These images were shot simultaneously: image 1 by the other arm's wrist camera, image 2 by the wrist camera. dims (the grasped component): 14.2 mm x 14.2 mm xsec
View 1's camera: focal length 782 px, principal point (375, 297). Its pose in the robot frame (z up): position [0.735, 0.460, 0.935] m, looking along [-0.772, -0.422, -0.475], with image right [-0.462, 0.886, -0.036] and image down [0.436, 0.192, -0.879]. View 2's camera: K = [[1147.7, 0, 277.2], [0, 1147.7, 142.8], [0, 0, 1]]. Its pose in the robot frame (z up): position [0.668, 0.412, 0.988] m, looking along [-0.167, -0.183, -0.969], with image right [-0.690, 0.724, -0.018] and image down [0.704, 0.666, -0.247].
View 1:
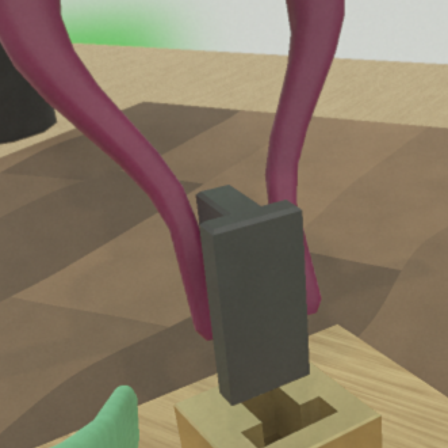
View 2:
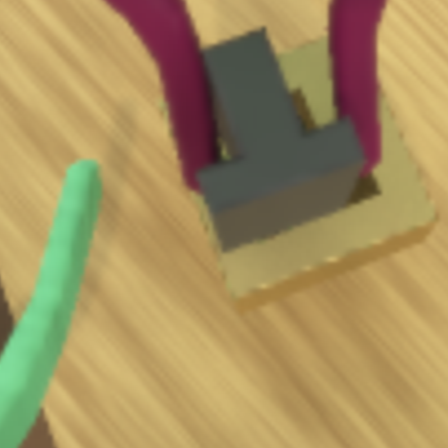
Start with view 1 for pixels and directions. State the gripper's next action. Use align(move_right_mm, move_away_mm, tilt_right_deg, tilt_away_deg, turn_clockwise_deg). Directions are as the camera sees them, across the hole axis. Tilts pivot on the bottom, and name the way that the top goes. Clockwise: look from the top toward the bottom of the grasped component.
align(3.3, 4.8, -2, 2, -1)

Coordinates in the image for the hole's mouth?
(275, 408)

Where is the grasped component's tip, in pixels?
(250, 371)

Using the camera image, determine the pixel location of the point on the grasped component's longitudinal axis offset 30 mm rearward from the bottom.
(235, 202)

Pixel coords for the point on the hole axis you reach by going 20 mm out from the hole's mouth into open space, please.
(263, 310)

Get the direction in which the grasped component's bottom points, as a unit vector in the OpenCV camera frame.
[0.00, 0.86, 0.51]

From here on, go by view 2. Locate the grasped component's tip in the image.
(261, 172)

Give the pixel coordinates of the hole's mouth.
(295, 157)

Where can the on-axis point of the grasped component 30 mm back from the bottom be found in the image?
(260, 110)

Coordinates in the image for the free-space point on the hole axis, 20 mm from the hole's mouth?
(294, 113)

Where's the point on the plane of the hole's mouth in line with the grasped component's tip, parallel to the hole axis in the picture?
(264, 194)

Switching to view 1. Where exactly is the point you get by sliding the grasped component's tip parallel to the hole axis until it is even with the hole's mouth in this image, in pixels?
(258, 427)

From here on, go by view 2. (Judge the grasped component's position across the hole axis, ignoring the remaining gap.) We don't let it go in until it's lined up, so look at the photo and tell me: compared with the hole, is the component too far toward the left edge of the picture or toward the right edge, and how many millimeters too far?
Toward the left edge, 4 mm

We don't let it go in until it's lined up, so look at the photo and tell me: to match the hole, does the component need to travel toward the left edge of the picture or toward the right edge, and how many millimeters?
Toward the right edge, 4 mm
